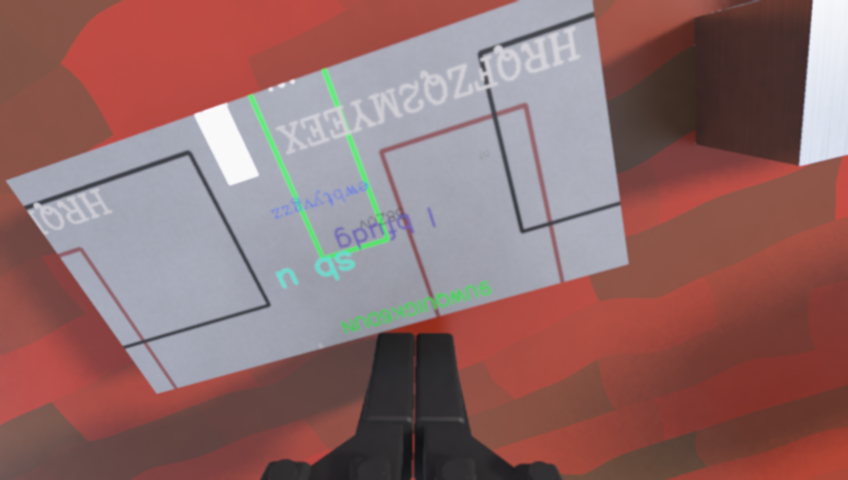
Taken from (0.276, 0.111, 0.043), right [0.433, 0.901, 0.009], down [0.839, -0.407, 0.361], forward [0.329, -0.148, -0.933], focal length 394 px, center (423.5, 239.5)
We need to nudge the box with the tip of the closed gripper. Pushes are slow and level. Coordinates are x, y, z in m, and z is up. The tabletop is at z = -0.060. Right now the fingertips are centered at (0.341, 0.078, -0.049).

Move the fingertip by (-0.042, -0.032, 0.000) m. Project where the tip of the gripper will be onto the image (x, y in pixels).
(234, 283)

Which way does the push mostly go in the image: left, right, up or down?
left

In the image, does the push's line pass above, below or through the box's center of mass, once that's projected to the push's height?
Below it

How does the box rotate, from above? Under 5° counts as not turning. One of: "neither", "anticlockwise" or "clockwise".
clockwise
